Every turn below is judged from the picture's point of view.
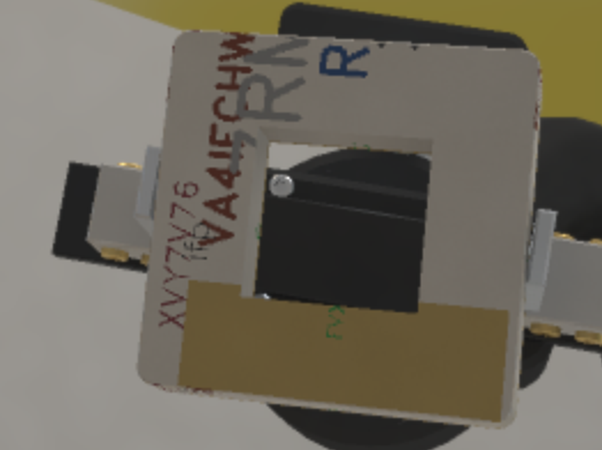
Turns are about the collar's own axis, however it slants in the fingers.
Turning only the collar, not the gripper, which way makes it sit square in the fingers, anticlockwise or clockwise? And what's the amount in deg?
clockwise, 4.2°
